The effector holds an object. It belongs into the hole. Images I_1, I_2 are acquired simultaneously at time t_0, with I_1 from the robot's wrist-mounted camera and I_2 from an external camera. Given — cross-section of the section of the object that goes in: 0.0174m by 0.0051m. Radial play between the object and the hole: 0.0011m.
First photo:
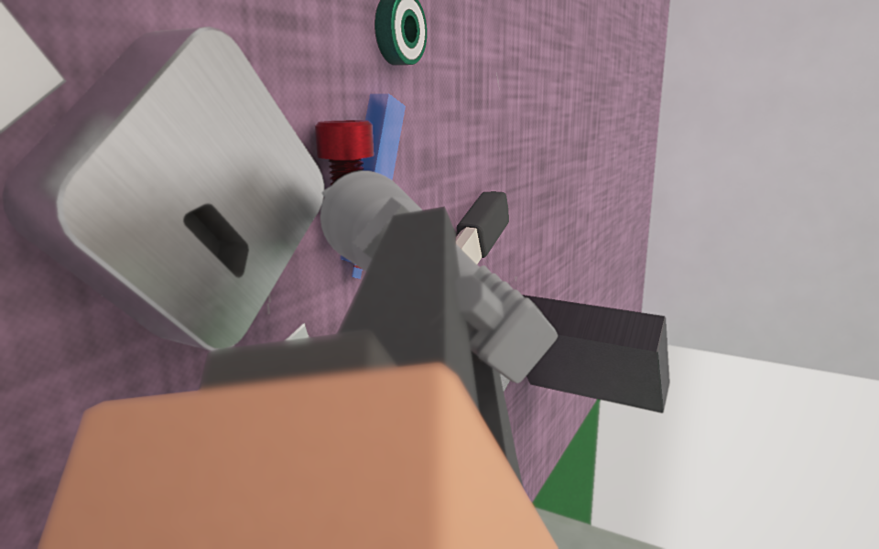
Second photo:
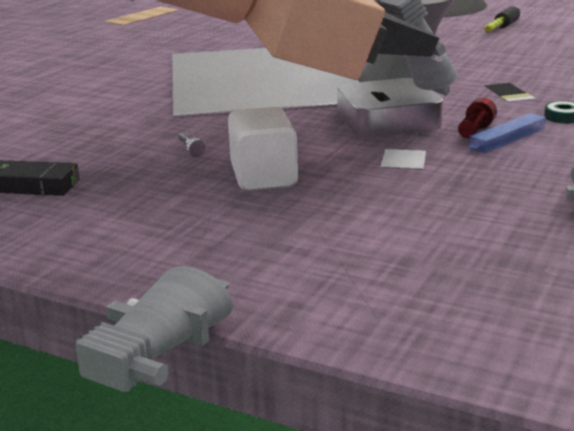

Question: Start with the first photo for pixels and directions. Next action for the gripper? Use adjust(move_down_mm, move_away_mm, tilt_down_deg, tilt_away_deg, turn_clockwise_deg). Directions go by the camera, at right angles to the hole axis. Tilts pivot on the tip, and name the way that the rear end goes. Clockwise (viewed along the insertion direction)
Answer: adjust(10.9, -31.7, -24, 13, 14)
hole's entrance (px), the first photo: [221, 238]
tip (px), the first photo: [347, 202]
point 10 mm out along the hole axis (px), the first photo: [258, 243]
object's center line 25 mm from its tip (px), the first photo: [410, 254]
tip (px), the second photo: [440, 90]
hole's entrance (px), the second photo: [380, 96]
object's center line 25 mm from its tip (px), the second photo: [423, 52]
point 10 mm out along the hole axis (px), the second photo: [381, 78]
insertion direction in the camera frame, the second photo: [0.03, 0.91, 0.42]
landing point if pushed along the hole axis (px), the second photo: [440, 101]
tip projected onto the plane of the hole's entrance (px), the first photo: [326, 200]
